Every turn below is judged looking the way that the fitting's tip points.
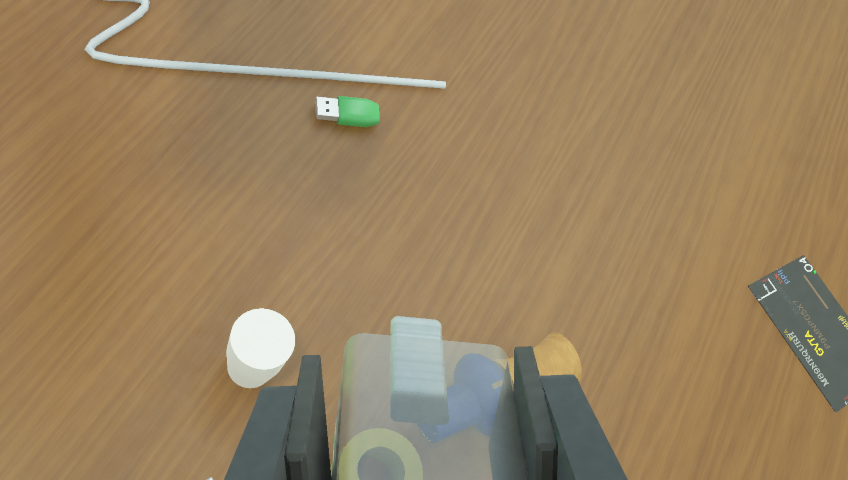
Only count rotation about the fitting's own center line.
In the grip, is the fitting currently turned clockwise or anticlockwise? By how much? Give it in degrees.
9.4 degrees clockwise

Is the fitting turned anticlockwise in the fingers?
no
